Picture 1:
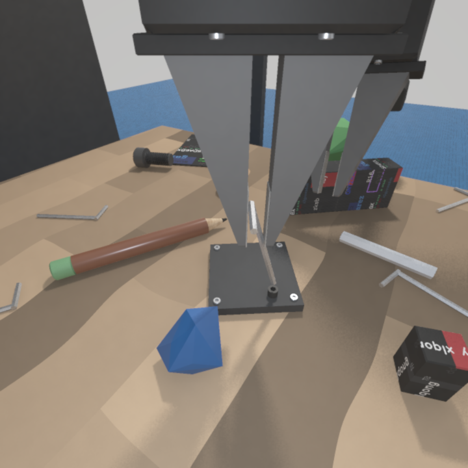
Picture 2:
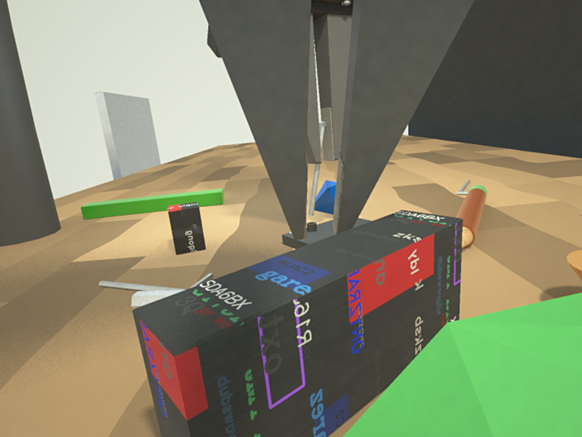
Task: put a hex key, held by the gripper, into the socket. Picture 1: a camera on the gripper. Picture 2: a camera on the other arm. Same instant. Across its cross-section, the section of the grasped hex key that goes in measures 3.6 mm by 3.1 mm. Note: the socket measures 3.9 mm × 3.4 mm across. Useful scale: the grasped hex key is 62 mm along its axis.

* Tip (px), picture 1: (273, 283)
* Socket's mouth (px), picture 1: (273, 288)
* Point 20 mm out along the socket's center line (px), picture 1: (275, 266)
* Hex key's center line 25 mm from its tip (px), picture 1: (265, 255)
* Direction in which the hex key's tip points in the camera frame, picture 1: [0.27, 0.75, 0.60]
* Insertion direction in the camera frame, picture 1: [0.01, 0.79, 0.61]
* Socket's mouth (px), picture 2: (311, 223)
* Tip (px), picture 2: (310, 215)
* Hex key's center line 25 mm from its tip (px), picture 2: (315, 177)
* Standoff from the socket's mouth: 6 mm
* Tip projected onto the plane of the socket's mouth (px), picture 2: (311, 223)
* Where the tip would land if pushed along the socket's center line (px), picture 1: (273, 289)
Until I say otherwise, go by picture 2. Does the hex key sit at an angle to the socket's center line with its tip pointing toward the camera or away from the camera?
Toward
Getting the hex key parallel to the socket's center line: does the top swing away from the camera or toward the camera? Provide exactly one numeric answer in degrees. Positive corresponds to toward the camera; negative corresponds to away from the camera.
+9
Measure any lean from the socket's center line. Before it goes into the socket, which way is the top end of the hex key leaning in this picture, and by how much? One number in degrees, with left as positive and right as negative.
-12°
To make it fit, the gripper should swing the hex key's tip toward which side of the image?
Right
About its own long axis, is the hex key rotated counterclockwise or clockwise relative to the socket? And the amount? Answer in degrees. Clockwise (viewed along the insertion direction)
Unclear from this view: probably between 42° clockwise and 10° counterclockwise. I'd look again from closer, or from another side.
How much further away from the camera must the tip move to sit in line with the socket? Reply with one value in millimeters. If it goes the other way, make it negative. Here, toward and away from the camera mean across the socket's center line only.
0
